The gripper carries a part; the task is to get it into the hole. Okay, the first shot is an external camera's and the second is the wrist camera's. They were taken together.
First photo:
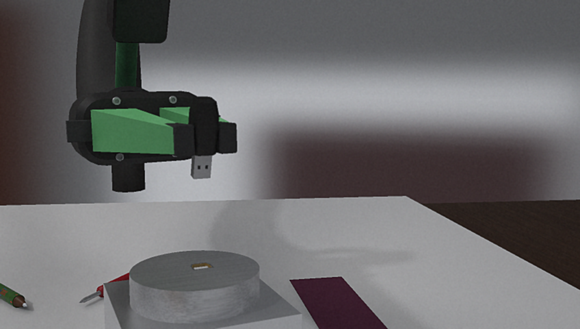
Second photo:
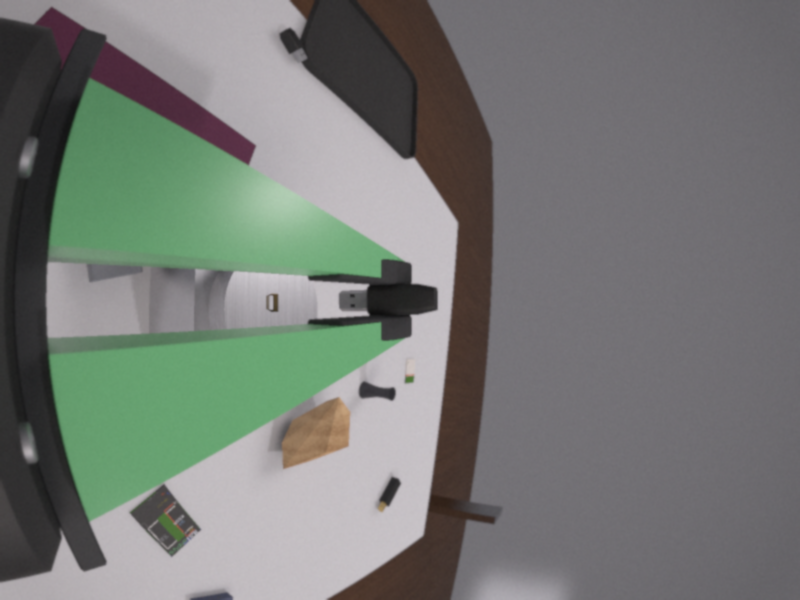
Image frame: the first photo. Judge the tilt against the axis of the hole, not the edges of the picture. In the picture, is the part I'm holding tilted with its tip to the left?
Yes
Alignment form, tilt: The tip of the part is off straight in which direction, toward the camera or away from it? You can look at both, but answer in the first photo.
The tip is off straight by 13° away from the camera.
